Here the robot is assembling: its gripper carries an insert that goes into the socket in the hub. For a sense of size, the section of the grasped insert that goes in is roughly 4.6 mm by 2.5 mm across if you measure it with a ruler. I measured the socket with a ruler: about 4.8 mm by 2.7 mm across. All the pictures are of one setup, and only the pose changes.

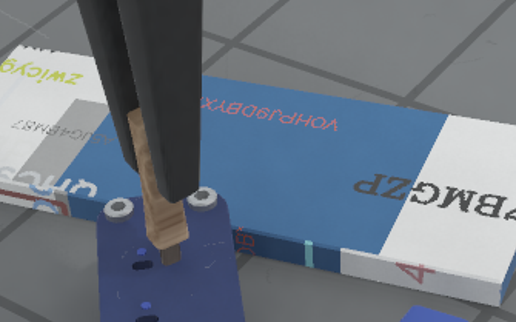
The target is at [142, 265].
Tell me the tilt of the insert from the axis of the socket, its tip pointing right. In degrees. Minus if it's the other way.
0

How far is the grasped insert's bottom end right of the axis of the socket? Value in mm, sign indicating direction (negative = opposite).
+6

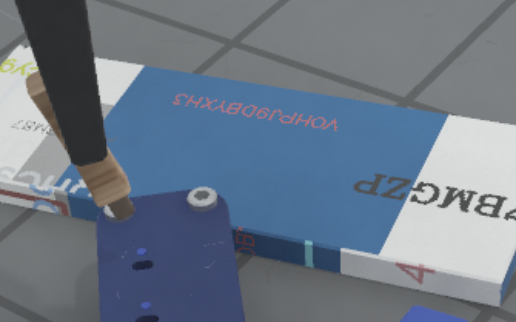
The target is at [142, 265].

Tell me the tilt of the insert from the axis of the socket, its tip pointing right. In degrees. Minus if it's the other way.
+16

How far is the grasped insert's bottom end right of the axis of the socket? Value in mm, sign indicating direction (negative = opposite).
-2

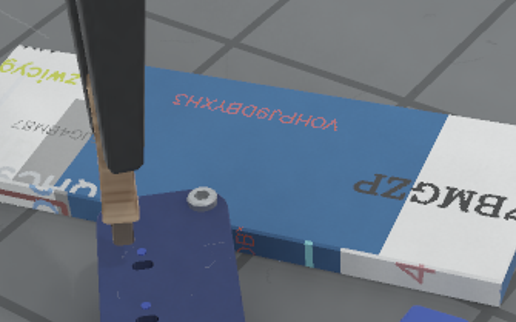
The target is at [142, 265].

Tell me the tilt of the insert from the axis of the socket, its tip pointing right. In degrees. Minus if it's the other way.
-4

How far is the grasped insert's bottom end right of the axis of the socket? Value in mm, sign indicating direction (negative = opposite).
-3

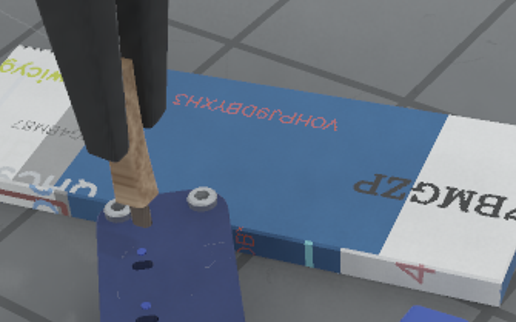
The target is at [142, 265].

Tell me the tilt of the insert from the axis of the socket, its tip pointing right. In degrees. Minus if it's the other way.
+2

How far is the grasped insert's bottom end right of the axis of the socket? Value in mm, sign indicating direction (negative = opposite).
+1

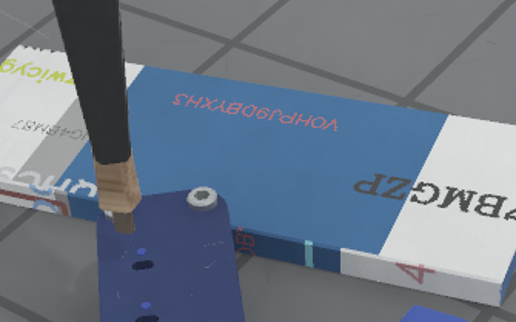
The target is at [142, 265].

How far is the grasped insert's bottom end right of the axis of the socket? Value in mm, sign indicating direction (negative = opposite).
-2

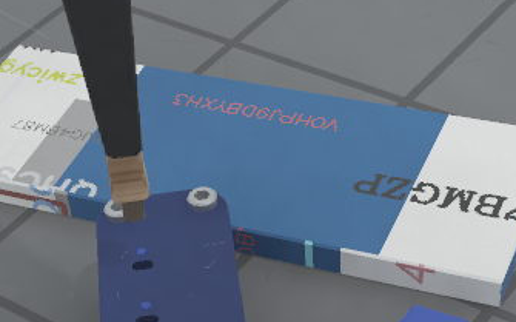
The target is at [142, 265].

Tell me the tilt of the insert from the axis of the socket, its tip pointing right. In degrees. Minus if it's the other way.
0

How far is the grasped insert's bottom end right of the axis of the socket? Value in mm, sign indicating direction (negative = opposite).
0

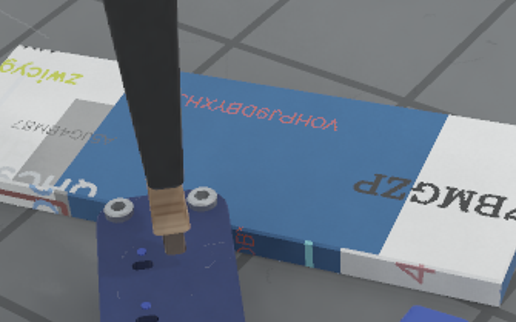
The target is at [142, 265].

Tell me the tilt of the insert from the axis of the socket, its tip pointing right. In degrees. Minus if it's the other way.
+1

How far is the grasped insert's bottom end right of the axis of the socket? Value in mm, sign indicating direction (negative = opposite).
+7

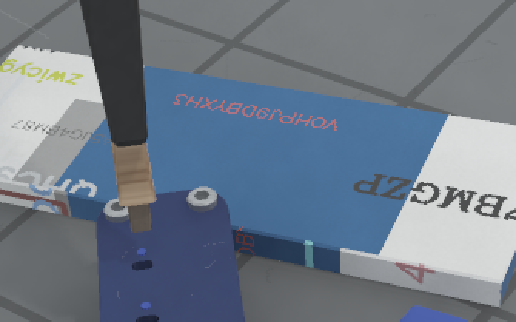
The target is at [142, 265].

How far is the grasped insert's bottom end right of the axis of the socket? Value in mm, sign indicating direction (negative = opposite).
+1
